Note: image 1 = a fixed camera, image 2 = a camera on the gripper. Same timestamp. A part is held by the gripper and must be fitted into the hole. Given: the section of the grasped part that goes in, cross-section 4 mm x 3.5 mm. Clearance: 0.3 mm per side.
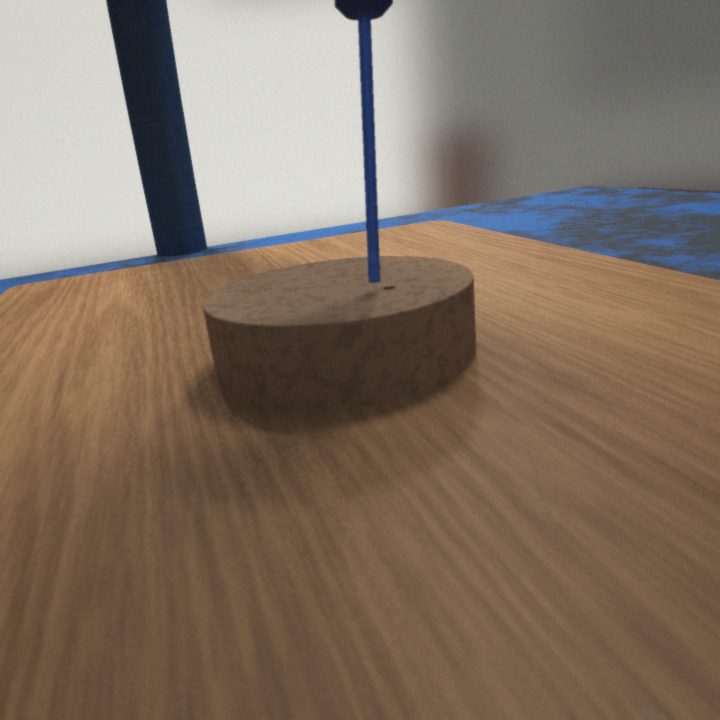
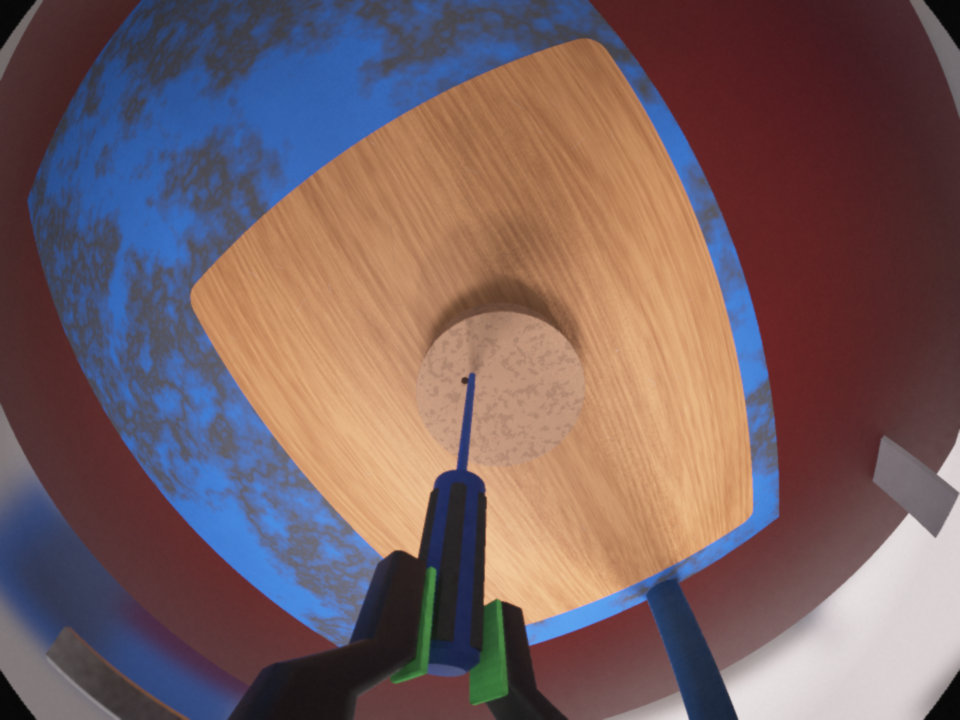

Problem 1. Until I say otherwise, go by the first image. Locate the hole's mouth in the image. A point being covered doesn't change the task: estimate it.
(389, 288)
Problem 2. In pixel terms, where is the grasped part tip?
(374, 282)
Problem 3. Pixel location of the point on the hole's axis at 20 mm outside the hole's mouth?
(384, 229)
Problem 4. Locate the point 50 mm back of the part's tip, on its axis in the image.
(368, 122)
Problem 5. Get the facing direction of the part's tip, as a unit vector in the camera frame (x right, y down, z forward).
[0.05, 0.97, 0.26]
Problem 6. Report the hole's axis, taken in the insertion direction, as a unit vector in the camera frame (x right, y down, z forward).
[0.10, 0.93, 0.35]
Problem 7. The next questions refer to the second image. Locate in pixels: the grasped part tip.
(472, 375)
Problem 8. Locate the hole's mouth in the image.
(465, 380)
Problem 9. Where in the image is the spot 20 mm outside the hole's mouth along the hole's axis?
(463, 395)
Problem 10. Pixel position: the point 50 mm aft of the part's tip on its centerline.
(466, 430)
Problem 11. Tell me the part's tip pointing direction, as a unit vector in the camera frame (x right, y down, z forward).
[0.03, -0.42, 0.91]
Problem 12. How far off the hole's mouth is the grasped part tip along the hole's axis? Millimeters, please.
3.4 mm
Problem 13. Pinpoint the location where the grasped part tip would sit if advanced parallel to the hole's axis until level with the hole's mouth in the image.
(472, 373)
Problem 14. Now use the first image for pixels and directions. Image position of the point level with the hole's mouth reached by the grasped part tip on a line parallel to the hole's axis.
(375, 292)
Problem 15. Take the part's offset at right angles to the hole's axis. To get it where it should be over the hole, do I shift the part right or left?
right
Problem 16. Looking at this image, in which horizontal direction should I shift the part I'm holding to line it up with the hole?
To the right.
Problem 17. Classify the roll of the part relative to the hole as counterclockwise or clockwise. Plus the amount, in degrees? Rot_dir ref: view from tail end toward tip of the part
Hard to tell from this view: probably between 8 deg clockwise and 26 deg counterclockwise. A closer look or another angle would help.
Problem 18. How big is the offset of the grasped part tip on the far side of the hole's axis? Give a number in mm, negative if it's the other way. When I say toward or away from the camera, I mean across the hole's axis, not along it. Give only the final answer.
-3.6
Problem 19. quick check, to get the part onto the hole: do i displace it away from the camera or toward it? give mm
away from the camera, 3.6 mm
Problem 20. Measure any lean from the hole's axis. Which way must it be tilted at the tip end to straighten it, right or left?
right
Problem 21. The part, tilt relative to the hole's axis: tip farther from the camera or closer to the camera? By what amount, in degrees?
Closer, 6 deg
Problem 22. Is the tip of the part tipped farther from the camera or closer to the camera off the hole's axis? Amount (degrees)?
Closer, 6 deg
